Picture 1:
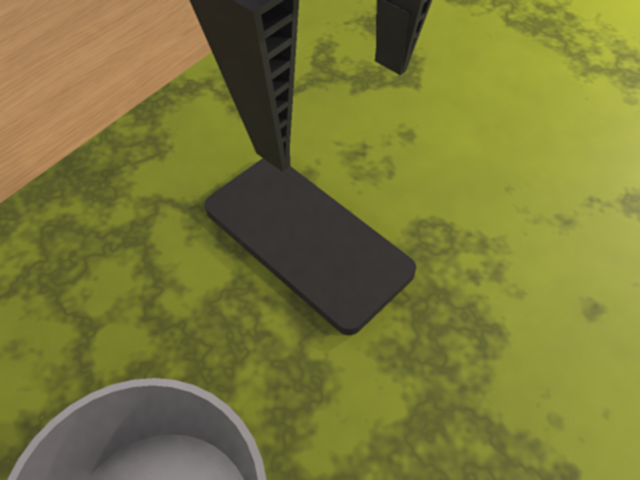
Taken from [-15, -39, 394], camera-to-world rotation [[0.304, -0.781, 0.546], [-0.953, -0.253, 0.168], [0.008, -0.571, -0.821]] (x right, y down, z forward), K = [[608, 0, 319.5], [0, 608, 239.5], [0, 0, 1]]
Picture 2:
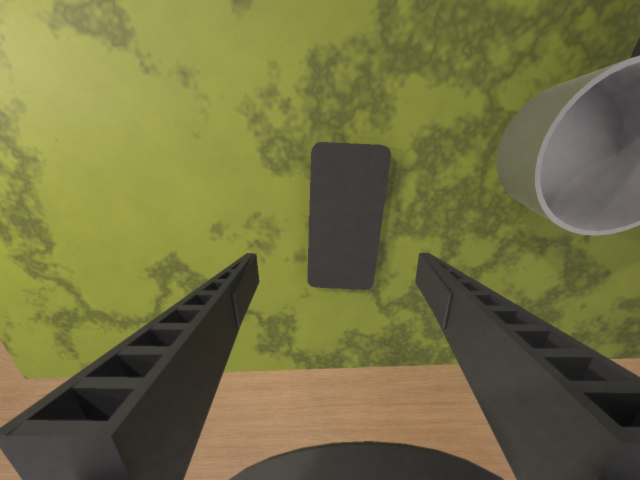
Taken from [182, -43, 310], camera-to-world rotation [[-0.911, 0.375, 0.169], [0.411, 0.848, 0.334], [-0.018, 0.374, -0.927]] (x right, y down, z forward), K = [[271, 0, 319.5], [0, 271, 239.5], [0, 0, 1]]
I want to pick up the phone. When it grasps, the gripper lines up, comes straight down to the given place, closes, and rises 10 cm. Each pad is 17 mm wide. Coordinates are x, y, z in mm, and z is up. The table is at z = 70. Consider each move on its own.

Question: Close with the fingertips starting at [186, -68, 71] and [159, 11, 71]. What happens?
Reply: A finger hits the phone on the way in.

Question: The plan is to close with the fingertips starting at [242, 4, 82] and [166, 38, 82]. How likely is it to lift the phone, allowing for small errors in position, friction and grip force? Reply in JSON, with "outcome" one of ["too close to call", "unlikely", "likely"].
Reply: {"outcome": "unlikely"}

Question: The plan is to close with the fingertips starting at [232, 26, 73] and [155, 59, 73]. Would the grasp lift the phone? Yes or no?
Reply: Yes

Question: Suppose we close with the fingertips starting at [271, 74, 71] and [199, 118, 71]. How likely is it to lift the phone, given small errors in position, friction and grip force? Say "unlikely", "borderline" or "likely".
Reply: borderline

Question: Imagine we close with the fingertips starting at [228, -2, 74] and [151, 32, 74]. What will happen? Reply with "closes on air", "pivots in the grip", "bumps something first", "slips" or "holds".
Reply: holds

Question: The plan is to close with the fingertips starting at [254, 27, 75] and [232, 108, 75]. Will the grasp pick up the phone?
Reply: No.

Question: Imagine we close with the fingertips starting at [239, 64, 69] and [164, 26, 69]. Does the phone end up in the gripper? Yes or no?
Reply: No

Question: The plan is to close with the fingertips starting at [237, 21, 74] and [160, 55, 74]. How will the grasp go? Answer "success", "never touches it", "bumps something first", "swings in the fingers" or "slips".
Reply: success
